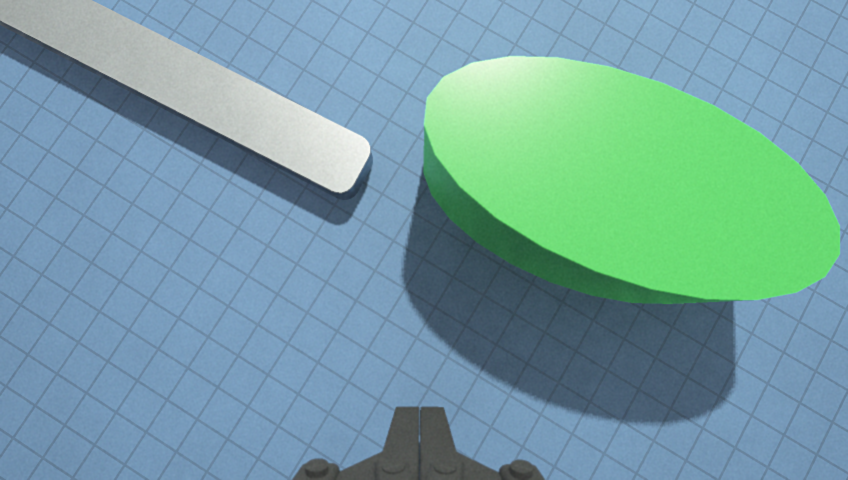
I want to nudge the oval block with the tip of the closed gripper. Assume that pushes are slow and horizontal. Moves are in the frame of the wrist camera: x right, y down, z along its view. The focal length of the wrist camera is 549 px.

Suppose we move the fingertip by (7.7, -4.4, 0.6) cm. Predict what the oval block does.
It slides, and turns counterclockwise by about 25° (seen from above).
